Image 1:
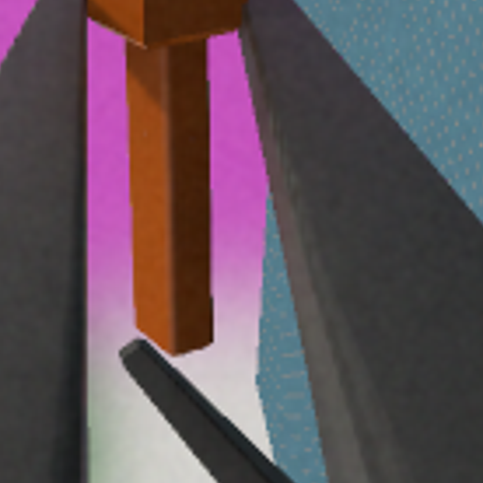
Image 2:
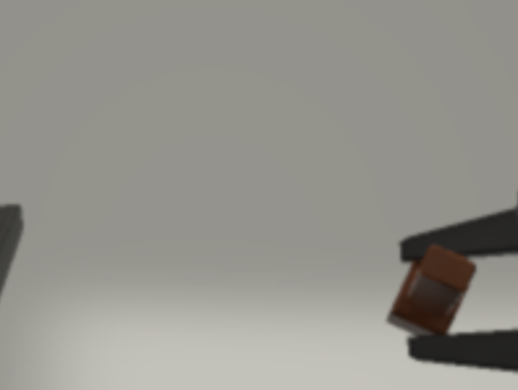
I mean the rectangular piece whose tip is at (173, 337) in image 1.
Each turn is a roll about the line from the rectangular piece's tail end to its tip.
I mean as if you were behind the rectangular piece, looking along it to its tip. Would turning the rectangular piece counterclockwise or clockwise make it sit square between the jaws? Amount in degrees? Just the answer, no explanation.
28.6° clockwise
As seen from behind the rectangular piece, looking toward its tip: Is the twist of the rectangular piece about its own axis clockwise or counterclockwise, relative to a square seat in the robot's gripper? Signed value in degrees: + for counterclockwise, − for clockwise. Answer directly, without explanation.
28.6
